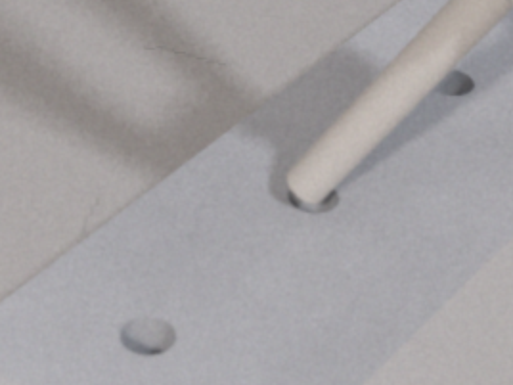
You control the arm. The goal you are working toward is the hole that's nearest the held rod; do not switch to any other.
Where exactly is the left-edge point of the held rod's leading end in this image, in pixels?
(285,176)
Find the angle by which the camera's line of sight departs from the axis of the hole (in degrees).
53°
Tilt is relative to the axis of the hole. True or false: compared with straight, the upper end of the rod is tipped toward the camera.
True
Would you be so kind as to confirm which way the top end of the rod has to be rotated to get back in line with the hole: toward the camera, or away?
Away
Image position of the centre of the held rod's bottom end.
(304,186)
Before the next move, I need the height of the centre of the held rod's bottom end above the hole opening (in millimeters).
2.7 mm
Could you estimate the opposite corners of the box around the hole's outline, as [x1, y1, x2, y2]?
[287, 181, 339, 213]
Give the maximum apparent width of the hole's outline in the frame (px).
52 px
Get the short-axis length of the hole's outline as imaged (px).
31 px
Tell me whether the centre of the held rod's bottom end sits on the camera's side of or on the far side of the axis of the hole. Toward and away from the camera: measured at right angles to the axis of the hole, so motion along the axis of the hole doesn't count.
Camera's side
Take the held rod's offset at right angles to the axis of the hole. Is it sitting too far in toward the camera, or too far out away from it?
Too far in toward the camera
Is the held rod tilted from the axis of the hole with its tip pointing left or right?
Left
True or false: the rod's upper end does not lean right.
false
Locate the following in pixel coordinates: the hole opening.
(313,197)
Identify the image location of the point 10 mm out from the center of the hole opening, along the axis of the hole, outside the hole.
(320,139)
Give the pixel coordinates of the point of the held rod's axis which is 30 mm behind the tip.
(438,47)
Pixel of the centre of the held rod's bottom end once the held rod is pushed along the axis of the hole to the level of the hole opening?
(302,201)
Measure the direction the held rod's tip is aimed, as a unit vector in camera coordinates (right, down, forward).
[-0.50, 0.46, 0.74]
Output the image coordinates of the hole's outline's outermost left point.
(287,194)
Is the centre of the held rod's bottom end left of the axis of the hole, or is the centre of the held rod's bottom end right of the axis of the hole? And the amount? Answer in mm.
Left, 1.5 mm
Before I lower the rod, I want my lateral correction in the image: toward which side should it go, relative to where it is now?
The right.
